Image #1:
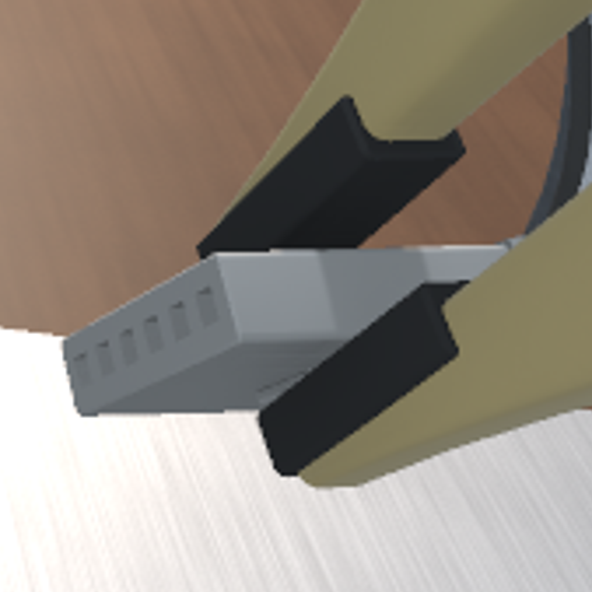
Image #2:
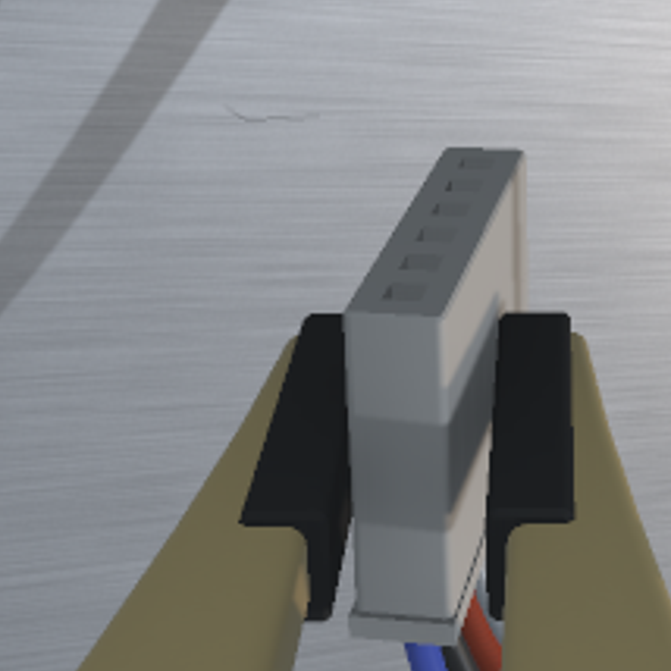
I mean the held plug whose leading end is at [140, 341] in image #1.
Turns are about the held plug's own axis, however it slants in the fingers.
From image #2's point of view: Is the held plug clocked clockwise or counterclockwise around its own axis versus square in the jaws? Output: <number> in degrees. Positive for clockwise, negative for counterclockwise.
8.9
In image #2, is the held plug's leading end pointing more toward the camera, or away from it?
Toward
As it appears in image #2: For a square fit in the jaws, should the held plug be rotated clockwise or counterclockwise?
Counterclockwise
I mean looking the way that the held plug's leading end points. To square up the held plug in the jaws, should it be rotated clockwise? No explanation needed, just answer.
Yes
